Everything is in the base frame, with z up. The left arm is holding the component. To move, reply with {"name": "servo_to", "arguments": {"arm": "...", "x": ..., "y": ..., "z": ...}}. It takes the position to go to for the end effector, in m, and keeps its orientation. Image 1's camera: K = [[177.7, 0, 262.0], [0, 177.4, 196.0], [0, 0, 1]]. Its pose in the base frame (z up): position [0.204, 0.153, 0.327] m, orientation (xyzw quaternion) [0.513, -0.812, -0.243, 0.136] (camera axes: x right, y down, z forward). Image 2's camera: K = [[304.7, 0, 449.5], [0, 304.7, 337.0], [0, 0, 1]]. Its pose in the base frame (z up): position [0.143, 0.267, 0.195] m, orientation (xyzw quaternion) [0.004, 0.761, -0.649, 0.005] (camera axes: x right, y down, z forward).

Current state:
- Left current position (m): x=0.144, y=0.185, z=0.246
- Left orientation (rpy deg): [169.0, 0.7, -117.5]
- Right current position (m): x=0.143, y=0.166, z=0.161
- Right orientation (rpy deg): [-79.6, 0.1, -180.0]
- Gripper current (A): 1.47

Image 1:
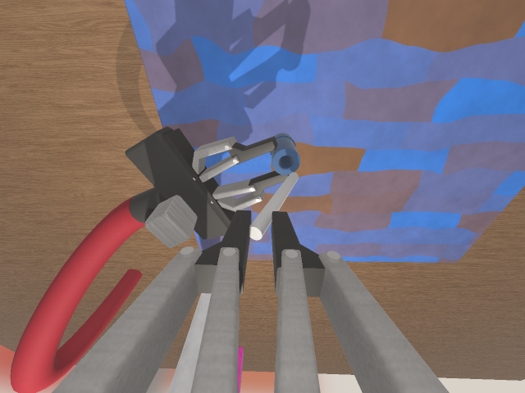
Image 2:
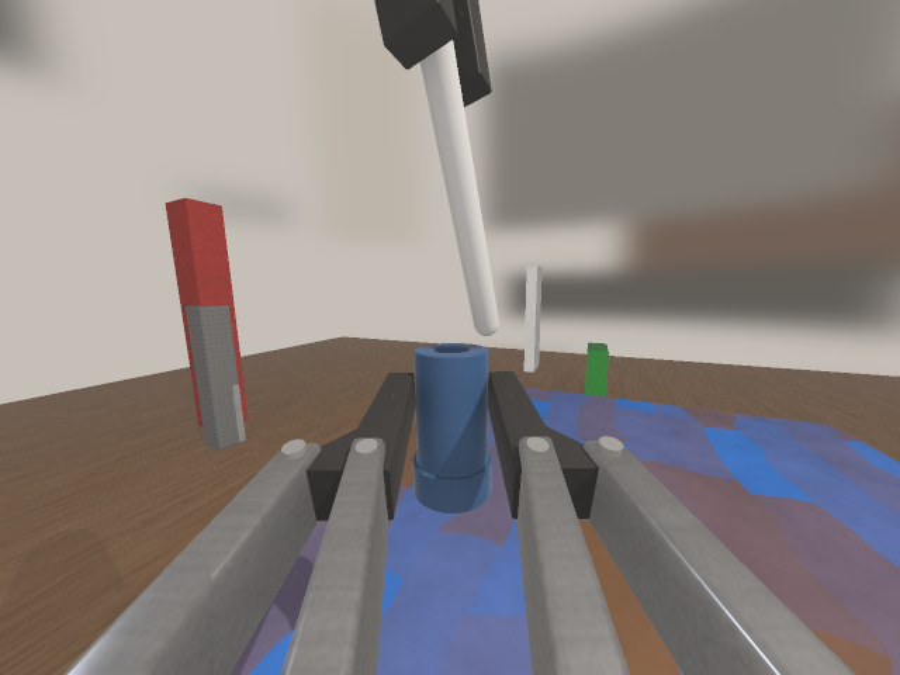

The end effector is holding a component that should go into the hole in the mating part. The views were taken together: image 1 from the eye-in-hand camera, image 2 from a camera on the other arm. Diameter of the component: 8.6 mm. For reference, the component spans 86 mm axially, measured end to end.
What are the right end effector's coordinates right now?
x=0.143, y=0.166, z=0.161

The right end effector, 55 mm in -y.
{"name": "servo_to", "arguments": {"arm": "right", "x": 0.143, "y": 0.111, "z": 0.161}}

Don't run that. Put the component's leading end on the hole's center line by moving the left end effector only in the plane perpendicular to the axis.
{"name": "servo_to", "arguments": {"arm": "left", "x": 0.157, "y": 0.188, "z": 0.246}}
